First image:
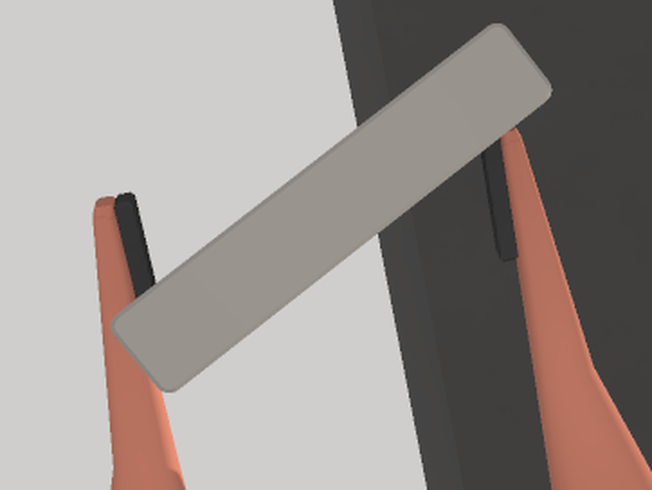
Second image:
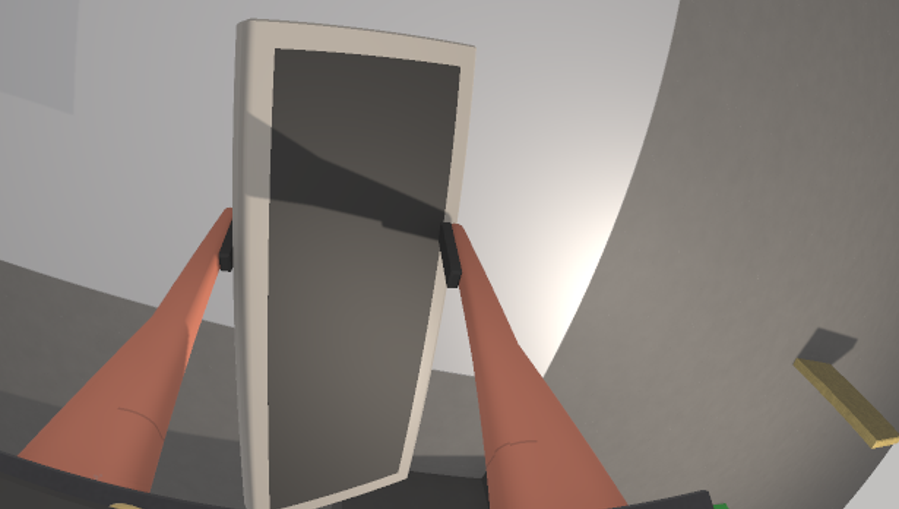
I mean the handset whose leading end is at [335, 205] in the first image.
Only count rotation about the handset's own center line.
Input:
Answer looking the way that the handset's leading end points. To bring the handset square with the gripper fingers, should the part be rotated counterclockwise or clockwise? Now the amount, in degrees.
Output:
counterclockwise, 27.5°
